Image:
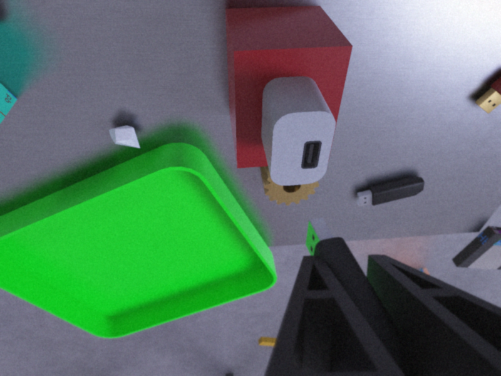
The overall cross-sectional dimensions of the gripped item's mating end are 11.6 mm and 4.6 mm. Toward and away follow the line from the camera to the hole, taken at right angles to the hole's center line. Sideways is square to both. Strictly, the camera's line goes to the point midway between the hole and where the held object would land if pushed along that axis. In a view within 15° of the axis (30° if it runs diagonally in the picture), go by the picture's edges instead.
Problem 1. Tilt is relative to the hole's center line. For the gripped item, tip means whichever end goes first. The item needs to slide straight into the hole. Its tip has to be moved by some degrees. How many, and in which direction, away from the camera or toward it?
3.0 degrees, toward the camera.

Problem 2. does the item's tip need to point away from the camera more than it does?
no

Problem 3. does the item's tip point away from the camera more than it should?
yes

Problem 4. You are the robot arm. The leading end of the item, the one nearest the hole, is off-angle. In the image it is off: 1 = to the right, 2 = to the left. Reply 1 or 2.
2

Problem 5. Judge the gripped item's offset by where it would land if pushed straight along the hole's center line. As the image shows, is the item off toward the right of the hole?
No

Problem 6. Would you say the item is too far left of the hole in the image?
Yes

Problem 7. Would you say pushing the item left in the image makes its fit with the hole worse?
Yes
